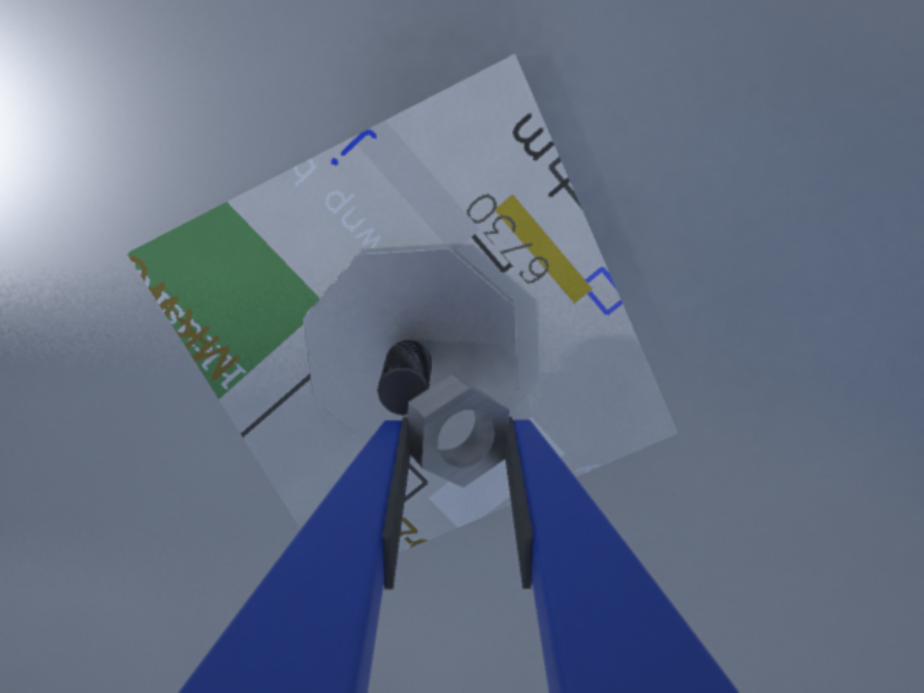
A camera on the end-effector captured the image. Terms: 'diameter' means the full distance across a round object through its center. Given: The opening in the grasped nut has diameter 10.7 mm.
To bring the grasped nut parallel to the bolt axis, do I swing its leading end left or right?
Right
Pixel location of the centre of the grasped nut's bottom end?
(448, 422)
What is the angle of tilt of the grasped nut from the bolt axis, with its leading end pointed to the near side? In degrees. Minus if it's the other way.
-5
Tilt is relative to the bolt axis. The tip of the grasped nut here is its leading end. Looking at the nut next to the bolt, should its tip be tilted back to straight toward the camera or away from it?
Its tip should be tilted back toward the camera.
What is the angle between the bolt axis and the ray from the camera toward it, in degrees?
22
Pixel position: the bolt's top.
(402, 392)
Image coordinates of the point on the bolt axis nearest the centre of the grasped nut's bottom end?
(400, 403)
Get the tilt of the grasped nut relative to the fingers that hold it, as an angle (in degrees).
23
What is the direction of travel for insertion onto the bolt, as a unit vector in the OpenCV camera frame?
[-0.01, -0.31, 0.95]
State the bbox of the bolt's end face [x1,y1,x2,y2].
[377, 368, 428, 415]
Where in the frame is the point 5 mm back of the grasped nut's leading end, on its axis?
(458, 431)
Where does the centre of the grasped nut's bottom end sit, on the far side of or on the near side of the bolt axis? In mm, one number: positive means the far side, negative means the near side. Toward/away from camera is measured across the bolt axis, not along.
+2.8
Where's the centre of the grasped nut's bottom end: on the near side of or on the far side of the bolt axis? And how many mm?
2.8 mm to the far side
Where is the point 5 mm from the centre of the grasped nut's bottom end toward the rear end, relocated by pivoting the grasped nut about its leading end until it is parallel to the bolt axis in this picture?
(447, 433)
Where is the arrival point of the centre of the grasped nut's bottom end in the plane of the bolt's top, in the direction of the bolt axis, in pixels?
(448, 411)
